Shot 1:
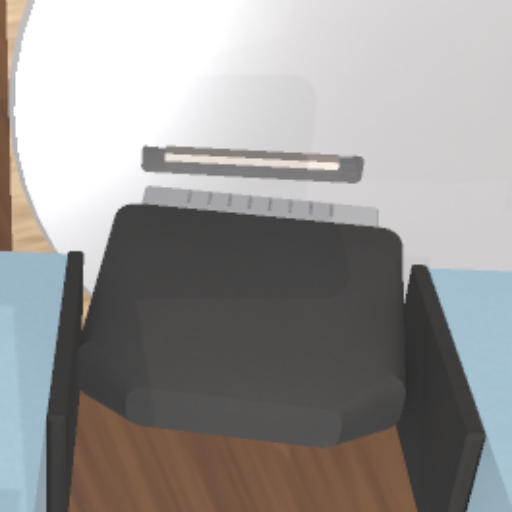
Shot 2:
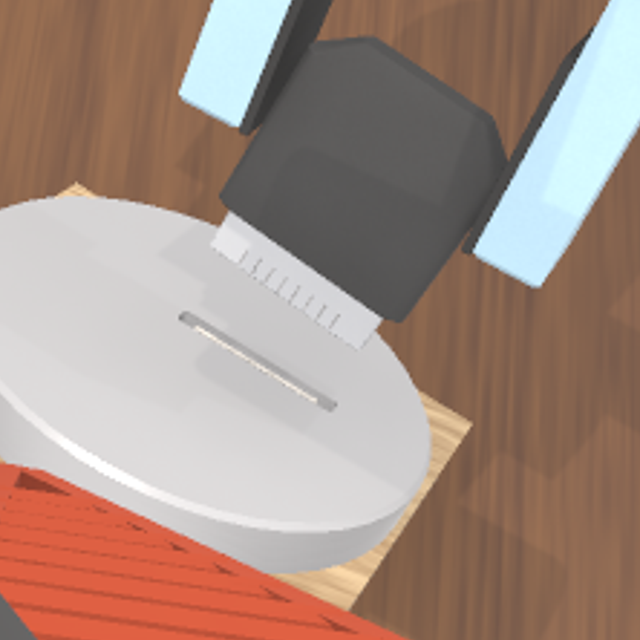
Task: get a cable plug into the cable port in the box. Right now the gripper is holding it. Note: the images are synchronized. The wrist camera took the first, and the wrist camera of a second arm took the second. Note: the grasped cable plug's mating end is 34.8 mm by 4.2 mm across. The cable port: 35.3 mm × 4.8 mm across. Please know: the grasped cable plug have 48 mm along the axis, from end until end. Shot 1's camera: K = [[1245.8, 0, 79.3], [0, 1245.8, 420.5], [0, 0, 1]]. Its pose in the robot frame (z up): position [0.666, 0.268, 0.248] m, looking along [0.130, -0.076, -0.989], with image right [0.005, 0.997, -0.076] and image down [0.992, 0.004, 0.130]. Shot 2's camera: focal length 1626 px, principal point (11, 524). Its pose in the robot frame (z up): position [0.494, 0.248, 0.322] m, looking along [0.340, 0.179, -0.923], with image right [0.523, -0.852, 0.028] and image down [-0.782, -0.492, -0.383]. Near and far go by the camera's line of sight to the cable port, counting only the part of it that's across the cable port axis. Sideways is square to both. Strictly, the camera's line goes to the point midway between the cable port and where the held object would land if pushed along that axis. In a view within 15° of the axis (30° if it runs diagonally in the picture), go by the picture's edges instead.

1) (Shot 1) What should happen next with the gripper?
Swing the cable plug's back end 5° right and 4° closer to the camera, pivoting on its leading end. Move the cable plug 1.0 mm left and 0.5 mm farther from the camera. Then guide it straight in.
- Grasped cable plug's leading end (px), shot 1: (259, 207)
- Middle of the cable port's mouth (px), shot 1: (251, 164)
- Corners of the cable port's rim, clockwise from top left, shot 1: (142, 144), (365, 156), (360, 183), (141, 171)
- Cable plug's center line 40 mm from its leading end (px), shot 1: (237, 378)
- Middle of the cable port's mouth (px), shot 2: (257, 360)
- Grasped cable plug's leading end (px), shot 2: (285, 295)
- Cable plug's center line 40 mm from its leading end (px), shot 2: (404, 116)
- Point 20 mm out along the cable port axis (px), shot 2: (301, 278)
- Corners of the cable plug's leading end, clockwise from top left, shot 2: (207, 245), (215, 239), (364, 345), (358, 352)
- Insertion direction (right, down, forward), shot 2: [-0.32, 0.71, 0.63]
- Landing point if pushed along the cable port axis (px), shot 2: (252, 359)
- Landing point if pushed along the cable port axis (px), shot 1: (257, 160)
